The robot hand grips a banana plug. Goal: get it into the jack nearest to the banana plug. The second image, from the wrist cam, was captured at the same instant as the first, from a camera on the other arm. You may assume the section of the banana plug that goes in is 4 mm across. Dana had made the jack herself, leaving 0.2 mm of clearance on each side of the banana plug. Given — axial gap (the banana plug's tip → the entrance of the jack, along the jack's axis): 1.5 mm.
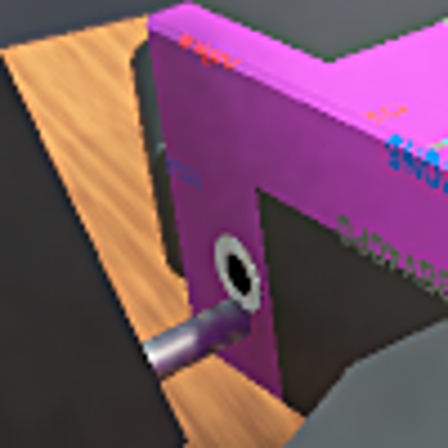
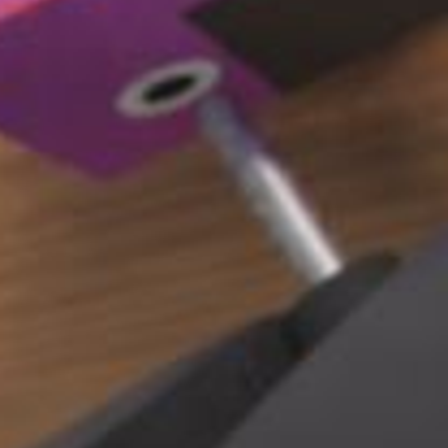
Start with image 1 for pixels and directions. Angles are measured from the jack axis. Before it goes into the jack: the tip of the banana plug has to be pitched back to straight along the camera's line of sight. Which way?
Toward the lens
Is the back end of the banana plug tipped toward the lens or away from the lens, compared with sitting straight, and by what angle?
Toward the lens, 11.2°
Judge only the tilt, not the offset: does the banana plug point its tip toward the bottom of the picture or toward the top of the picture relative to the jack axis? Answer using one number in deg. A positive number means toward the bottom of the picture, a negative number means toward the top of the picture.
-3.0
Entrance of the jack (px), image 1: (238, 273)
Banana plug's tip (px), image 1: (240, 315)
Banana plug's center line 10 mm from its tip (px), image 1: (162, 356)
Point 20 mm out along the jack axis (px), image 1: (52, 351)
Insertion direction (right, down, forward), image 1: [0.79, -0.35, 0.50]
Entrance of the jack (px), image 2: (169, 88)
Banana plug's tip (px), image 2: (215, 104)
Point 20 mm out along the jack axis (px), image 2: (267, 336)
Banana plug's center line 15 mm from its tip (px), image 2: (318, 262)
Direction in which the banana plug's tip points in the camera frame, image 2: [-0.56, -0.76, 0.33]
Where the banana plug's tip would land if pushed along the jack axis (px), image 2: (208, 86)
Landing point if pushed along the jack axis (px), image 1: (253, 310)
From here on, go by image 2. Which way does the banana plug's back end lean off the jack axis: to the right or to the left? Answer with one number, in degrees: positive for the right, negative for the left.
9.9
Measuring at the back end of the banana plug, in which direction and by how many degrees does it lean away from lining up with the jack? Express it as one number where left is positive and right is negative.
-9.9°
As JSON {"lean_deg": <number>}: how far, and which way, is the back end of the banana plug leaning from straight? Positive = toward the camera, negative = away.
{"lean_deg": 6.1}
